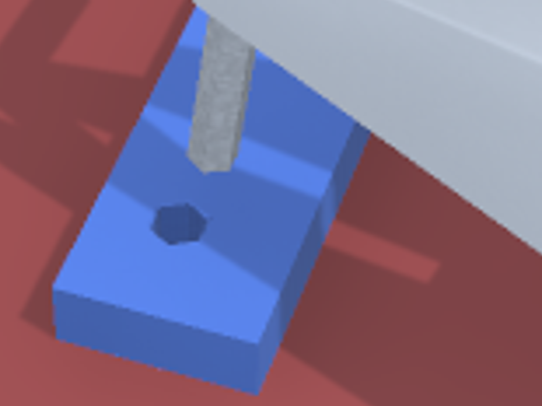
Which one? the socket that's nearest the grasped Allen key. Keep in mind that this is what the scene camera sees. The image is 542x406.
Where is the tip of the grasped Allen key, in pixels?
(212, 157)

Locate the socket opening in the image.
(178, 222)

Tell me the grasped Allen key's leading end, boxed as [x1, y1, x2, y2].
[187, 141, 236, 174]

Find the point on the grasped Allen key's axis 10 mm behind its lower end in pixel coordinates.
(222, 91)

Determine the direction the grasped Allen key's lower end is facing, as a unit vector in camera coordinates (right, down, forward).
[-0.06, 0.70, 0.71]

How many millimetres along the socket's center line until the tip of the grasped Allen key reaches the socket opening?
5 mm

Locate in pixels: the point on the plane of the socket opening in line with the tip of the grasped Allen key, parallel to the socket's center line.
(212, 191)

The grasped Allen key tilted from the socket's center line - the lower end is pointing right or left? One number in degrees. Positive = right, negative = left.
-7

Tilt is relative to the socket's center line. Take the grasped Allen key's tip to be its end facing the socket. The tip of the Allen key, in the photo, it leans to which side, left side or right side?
left

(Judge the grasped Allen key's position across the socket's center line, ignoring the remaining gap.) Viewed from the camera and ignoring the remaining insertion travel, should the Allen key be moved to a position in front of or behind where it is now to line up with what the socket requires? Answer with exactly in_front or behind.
in_front

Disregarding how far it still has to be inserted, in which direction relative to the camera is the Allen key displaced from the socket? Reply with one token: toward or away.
away
